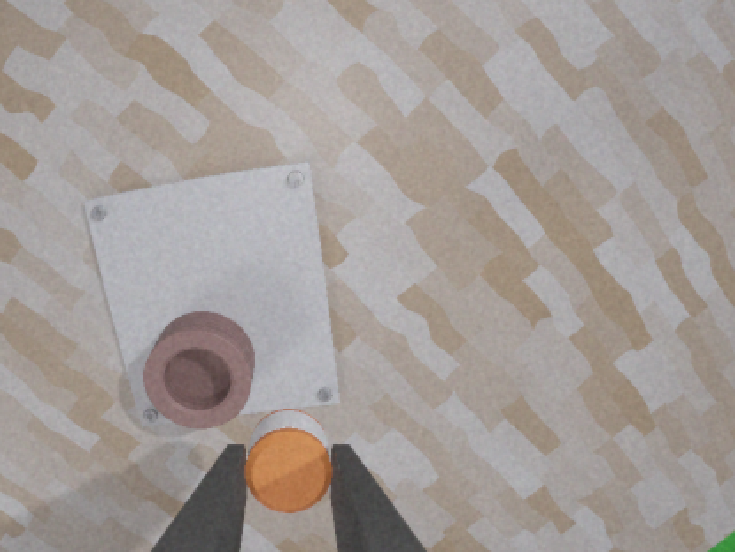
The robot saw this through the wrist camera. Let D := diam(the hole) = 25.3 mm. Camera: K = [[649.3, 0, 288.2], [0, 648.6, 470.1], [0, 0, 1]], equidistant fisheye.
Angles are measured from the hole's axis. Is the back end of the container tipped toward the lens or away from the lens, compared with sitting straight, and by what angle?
Toward the lens, 14°

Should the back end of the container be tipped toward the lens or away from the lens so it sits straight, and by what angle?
Away from the lens, 14°

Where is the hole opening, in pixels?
(196, 381)

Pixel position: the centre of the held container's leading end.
(288, 444)

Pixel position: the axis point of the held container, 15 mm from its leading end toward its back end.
(288, 459)

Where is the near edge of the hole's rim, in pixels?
(201, 351)

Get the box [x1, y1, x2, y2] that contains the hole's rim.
[163, 350, 230, 412]

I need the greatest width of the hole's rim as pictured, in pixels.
68

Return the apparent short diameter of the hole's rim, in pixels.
60

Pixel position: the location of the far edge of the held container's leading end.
(282, 473)

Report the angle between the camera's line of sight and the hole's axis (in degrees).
27

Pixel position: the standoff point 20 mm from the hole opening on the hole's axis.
(188, 407)

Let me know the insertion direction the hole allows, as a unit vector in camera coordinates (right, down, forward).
[0.02, -0.55, 0.83]

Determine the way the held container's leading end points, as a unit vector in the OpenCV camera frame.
[0.00, -0.34, 0.94]

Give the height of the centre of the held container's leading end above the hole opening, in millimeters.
42.9

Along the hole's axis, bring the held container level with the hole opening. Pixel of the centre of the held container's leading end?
(291, 383)
